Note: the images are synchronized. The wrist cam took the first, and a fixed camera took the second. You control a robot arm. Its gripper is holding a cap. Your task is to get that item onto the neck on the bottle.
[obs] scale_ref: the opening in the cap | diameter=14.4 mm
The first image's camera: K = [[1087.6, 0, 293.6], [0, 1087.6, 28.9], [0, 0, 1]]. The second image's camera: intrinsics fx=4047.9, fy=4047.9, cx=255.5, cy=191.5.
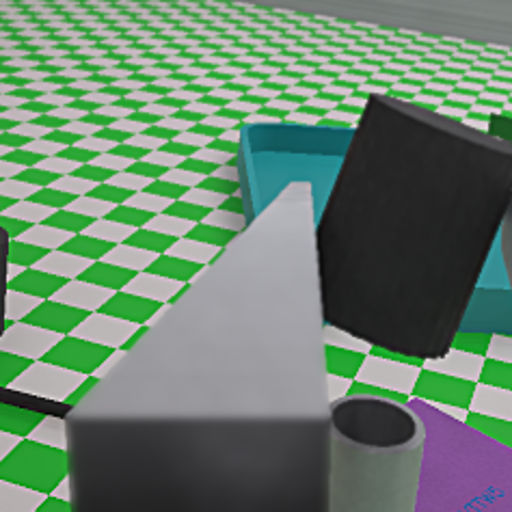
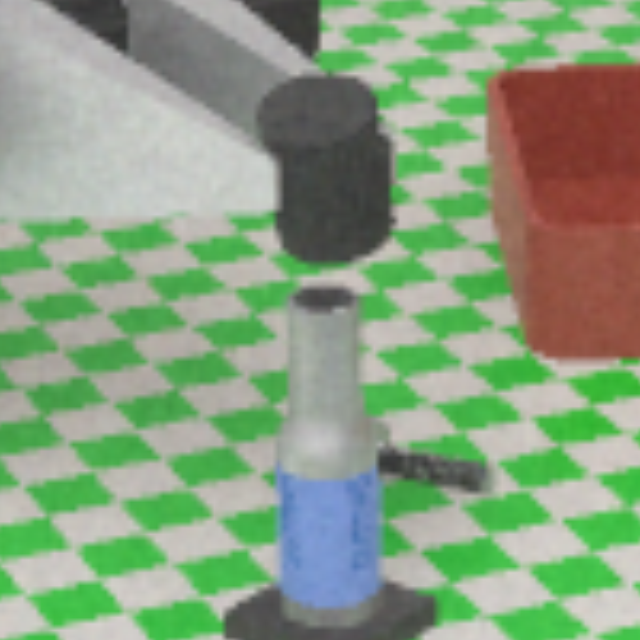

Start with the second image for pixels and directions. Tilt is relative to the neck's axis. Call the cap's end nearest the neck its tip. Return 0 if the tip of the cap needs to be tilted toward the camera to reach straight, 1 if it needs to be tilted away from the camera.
0

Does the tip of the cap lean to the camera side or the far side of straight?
It leans to the far side, by 16°.

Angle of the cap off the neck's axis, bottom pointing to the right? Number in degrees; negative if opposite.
6

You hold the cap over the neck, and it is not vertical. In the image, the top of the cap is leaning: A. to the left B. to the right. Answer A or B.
A
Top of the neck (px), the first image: (373, 421)
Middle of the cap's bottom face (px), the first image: (370, 317)
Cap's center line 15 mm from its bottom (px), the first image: (417, 201)
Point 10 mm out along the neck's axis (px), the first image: (383, 345)
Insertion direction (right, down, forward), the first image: [-0.11, 0.97, 0.21]
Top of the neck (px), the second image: (323, 298)
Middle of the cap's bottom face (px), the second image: (336, 228)
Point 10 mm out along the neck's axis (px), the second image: (322, 242)
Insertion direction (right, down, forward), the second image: [0.03, 0.93, 0.37]
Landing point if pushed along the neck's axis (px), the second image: (338, 298)
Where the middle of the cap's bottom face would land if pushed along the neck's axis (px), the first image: (358, 412)
